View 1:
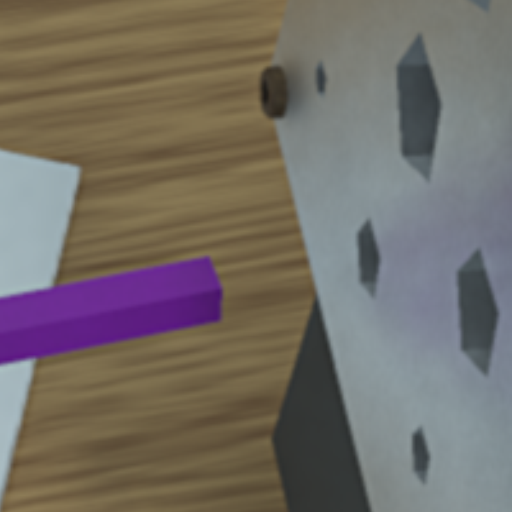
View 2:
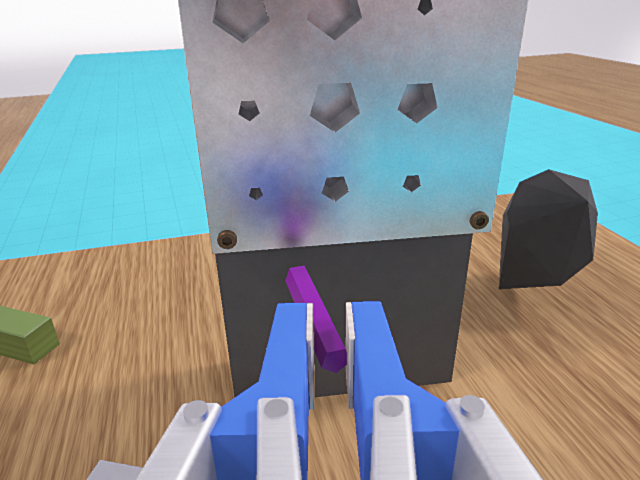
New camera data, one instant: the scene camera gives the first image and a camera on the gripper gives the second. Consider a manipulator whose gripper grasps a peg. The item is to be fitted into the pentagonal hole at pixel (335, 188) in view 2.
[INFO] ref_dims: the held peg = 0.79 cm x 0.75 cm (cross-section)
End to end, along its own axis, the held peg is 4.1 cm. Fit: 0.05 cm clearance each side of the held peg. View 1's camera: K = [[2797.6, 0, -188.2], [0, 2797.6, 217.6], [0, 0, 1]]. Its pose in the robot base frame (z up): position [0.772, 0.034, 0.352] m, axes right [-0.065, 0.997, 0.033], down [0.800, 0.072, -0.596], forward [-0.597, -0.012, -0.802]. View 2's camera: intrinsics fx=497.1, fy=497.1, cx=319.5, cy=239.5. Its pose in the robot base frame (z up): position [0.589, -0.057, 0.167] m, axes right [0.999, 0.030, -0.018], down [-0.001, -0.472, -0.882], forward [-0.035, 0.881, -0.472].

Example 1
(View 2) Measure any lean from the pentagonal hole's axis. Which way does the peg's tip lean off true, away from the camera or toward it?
Toward

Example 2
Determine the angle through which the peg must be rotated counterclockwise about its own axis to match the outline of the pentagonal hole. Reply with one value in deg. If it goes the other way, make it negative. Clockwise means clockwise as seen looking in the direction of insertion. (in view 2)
0.0

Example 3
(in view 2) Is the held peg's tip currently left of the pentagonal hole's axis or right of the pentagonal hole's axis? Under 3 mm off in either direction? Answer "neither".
Left

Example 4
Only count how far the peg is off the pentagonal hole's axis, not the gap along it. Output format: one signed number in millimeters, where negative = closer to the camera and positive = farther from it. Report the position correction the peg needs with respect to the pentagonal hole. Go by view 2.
-21.0

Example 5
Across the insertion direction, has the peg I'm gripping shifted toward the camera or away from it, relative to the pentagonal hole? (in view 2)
It has shifted away from the camera.

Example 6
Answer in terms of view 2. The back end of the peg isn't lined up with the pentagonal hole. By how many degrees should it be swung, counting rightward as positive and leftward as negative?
-8.2°
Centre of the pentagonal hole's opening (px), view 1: [368, 258]
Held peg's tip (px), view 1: [211, 288]
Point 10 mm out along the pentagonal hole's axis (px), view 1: [278, 263]
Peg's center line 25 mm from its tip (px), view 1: [10, 328]
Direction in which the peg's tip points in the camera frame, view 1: [0.97, -0.19, 0.16]
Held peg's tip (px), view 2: [297, 275]
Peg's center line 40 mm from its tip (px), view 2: [335, 358]
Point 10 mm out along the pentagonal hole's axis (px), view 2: [340, 200]
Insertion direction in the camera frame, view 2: [-0.13, -0.47, 0.88]
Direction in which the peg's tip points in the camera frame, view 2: [-0.28, -0.46, 0.84]
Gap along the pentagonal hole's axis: 11.1 mm
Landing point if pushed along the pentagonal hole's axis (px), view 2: [294, 258]
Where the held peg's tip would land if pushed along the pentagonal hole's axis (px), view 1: [302, 282]
